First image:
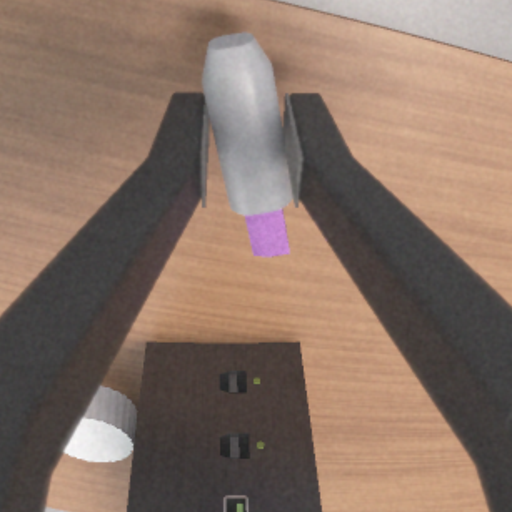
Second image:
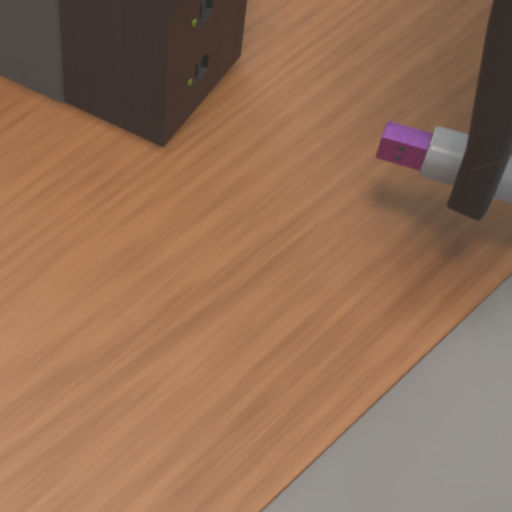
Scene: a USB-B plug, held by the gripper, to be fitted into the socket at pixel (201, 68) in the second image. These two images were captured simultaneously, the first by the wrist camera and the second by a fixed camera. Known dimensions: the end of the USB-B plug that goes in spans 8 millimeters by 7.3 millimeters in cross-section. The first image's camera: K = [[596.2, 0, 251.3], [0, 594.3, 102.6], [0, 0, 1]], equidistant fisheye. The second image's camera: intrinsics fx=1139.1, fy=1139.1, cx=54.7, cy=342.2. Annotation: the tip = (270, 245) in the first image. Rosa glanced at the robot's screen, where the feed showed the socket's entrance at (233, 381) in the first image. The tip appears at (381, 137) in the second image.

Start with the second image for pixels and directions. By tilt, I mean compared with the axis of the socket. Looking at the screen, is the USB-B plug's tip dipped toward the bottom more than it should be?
Yes

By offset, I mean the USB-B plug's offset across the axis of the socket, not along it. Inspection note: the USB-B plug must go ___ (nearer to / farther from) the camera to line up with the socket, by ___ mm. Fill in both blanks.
Farther from, 12.0 mm

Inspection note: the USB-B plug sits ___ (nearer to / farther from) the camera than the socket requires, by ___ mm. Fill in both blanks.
Nearer to, 12.0 mm

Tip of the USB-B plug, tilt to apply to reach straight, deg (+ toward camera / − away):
-9°

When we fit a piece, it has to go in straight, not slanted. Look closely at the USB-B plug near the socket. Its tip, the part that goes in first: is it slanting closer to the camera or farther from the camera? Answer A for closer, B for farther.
A
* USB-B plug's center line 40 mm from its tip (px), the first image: (235, 64)
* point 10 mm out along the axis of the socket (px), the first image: (233, 359)
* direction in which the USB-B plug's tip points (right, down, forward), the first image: [0.17, 0.90, 0.40]
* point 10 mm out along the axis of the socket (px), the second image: (231, 81)
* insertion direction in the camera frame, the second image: [-0.82, -0.45, 0.35]
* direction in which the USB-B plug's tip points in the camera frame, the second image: [-0.92, -0.32, 0.24]
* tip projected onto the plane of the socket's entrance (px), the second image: (190, 57)
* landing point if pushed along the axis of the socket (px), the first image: (260, 409)
